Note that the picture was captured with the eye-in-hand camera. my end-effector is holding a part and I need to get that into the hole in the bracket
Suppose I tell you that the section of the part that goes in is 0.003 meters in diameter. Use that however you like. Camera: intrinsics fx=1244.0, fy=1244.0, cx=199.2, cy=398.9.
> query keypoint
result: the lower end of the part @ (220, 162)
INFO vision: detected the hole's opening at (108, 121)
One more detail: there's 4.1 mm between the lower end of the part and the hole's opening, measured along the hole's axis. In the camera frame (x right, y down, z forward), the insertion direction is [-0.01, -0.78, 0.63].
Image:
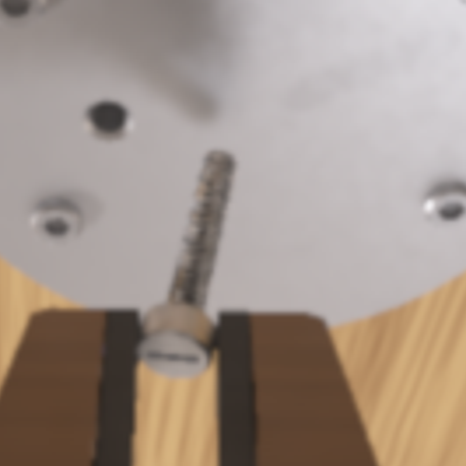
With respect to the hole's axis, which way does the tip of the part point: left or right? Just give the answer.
Right
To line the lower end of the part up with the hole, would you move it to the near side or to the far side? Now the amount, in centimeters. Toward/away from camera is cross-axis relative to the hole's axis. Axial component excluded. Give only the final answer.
0.07 cm to the near side
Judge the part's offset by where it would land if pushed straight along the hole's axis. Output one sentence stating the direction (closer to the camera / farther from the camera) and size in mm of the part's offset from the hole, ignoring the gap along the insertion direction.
The part is 0.7 mm farther from the camera.
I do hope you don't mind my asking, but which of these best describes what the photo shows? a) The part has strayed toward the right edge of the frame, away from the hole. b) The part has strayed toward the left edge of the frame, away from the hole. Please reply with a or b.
a
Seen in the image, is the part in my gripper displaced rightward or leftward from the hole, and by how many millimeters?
Rightward, 9.3 mm
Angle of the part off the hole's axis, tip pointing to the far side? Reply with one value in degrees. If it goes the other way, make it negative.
-3.5
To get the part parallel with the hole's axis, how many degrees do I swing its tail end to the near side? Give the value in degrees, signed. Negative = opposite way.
3.5
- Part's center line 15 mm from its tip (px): (186, 300)
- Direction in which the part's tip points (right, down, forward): [0.18, -0.80, 0.58]
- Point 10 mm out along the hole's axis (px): (103, 202)
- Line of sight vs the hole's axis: 38.6°
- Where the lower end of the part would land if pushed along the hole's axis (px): (219, 129)
